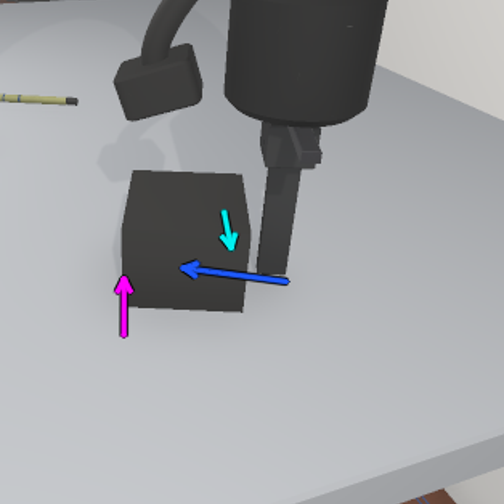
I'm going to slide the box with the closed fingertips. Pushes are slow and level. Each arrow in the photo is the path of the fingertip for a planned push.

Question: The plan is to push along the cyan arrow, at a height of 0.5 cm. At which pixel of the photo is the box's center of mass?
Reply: [184, 237]

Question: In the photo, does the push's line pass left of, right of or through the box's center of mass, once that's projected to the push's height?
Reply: Right of it

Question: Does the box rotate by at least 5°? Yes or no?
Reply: Yes
